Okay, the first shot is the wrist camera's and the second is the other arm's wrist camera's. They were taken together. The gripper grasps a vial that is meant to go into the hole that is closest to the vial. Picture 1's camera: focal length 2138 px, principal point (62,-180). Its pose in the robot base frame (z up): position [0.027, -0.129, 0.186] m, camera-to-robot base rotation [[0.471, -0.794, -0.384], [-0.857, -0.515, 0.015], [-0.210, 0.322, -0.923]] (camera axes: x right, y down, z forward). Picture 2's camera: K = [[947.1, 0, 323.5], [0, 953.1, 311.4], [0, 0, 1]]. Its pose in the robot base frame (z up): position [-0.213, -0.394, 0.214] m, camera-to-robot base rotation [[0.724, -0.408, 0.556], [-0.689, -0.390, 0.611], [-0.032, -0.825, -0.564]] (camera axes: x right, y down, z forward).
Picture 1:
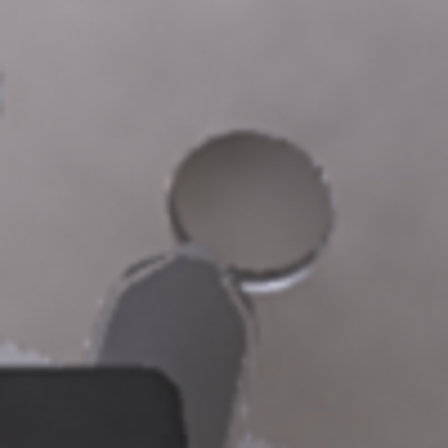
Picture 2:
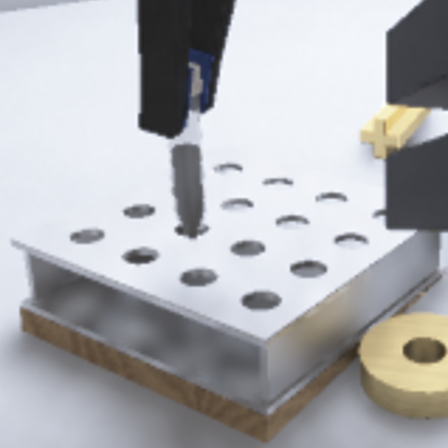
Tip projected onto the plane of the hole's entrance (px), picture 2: (194,273)
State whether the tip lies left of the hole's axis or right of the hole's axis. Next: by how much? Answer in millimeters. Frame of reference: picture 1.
Left, 2.8 mm
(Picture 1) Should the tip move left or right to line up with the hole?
Right
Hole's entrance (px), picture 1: (249,211)
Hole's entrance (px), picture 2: (198,277)
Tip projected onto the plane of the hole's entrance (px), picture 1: (219,181)
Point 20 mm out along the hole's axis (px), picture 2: (195,225)
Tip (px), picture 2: (192,238)
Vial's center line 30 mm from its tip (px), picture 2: (186,158)
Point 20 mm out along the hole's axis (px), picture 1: (219,332)
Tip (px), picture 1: (197,258)
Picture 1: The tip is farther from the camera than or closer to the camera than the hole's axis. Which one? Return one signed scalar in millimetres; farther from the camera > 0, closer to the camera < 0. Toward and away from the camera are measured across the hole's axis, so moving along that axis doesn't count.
-1.7
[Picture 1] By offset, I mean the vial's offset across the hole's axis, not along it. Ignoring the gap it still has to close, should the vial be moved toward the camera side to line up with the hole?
No
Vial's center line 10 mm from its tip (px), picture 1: (179,328)
